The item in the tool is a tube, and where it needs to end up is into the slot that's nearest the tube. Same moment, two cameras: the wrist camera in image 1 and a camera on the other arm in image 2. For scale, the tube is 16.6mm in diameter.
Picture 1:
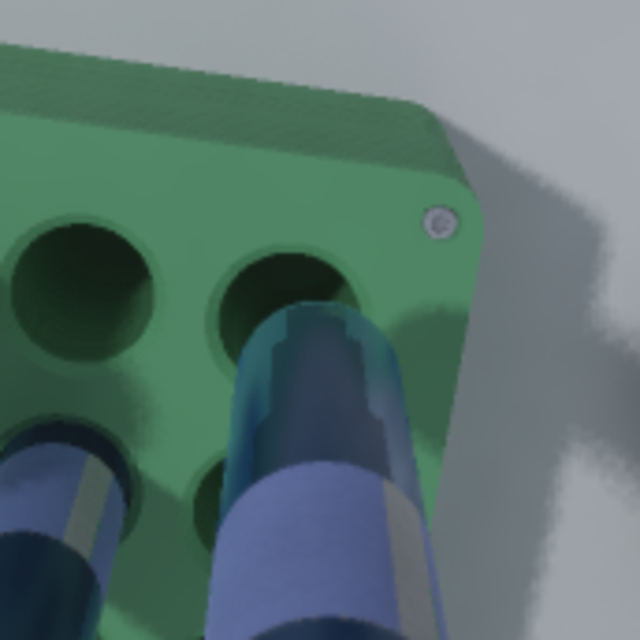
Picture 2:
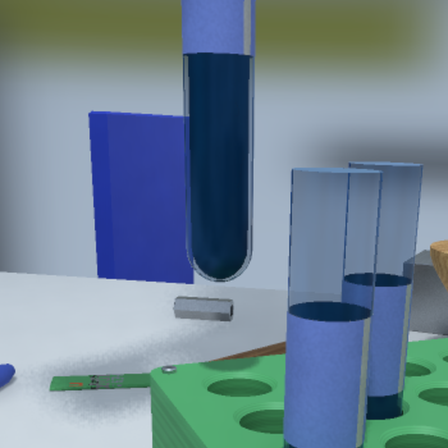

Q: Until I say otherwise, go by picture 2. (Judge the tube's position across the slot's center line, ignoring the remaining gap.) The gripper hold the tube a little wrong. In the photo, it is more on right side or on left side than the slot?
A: Left side
